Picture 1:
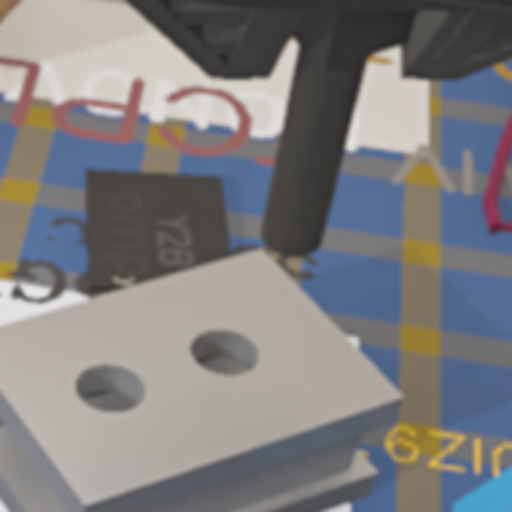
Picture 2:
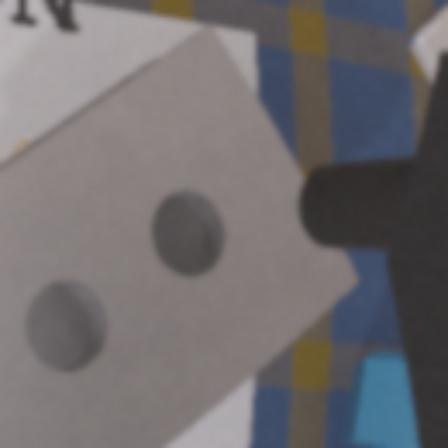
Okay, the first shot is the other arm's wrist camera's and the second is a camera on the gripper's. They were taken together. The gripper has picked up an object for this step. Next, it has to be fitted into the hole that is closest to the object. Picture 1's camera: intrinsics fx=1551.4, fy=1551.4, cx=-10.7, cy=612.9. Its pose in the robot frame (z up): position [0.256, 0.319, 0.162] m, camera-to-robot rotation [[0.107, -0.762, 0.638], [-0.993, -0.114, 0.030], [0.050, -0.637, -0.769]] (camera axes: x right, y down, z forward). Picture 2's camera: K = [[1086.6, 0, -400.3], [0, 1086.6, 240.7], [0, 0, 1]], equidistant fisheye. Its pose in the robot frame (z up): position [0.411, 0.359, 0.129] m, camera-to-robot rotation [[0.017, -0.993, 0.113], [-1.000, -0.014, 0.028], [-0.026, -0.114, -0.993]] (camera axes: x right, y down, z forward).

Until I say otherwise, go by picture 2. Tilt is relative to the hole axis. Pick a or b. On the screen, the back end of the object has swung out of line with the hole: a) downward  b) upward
a

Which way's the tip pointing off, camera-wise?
Away from the camera.

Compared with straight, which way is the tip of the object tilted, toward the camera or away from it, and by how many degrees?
Away from the camera, 3.4°

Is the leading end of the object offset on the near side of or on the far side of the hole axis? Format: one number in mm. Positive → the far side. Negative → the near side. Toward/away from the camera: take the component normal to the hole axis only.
5

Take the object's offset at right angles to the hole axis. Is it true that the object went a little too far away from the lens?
Yes

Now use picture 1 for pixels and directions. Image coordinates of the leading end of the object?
[290, 241]

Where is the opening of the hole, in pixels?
[224, 352]

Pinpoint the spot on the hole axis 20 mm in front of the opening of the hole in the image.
[250, 233]

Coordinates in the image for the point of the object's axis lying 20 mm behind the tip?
[318, 117]

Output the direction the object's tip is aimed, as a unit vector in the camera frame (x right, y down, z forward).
[0.00, 0.54, 0.84]

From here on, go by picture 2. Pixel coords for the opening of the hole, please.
[189, 233]

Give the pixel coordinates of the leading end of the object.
[325, 206]

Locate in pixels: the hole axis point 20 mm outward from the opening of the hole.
[287, 207]

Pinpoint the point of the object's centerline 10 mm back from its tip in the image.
[384, 204]

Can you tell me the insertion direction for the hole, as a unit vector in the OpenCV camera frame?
[0.03, 0.11, 0.99]

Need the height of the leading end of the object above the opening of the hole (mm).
19 mm

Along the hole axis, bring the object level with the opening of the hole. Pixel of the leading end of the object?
[228, 230]

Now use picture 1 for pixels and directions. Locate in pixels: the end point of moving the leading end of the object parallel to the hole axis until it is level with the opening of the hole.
[262, 354]
